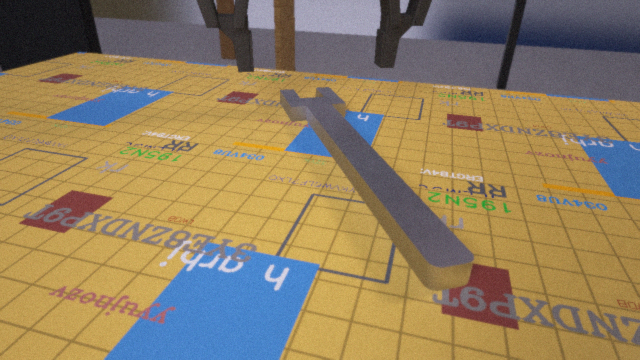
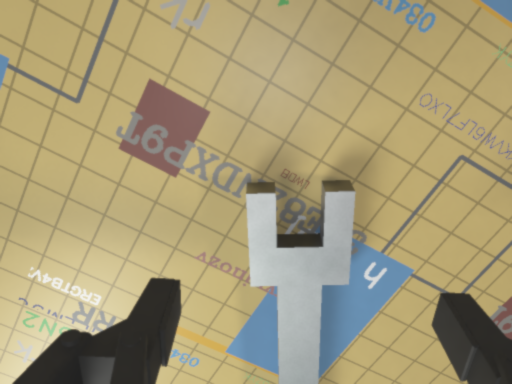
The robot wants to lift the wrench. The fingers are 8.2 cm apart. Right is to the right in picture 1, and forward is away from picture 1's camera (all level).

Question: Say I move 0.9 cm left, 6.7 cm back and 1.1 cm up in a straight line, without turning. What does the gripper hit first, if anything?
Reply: Nothing
